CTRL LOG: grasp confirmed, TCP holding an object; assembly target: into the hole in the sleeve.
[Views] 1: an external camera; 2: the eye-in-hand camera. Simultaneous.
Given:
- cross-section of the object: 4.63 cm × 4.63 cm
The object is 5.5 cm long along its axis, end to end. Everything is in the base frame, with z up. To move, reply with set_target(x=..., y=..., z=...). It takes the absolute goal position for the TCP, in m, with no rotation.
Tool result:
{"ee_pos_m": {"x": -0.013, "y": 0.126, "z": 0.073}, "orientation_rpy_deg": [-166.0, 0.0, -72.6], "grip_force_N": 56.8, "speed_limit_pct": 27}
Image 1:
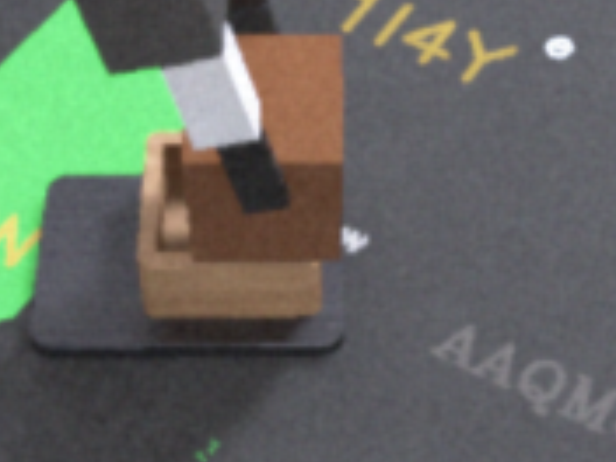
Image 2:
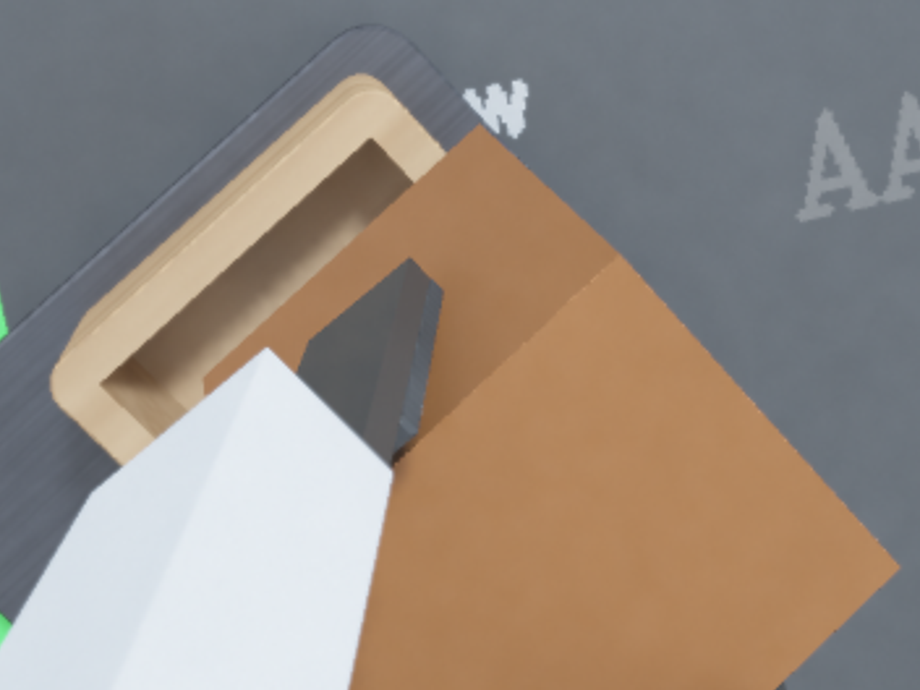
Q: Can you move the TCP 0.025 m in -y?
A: set_target(x=-0.013, y=0.101, z=0.073)
